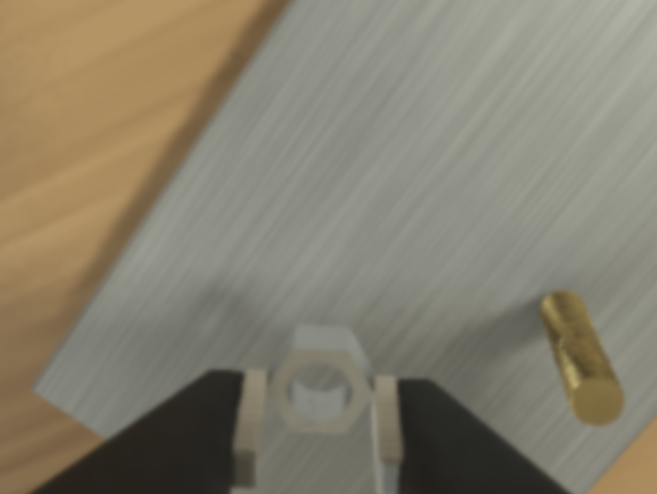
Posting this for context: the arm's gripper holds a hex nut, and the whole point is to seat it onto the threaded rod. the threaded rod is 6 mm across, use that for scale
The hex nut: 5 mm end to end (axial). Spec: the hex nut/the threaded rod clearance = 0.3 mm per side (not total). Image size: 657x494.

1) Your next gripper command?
Tilt the hex nut's tail end 3 degrees to the left and 3 degrees nearer to the camera, pivoting on its leading end. Shift the hex nut 28.8 mm to the right and 8.9 mm further from the camera. Then slide it straight on.
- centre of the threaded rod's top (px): [597, 403]
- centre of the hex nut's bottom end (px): [321, 365]
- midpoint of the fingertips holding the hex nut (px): [320, 388]
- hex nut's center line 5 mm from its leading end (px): [319, 391]
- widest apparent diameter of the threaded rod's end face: 55 px
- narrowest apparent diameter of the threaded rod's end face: 48 px
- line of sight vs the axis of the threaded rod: 31 degrees
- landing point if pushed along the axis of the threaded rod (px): [323, 349]
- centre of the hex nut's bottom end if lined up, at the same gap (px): [604, 420]
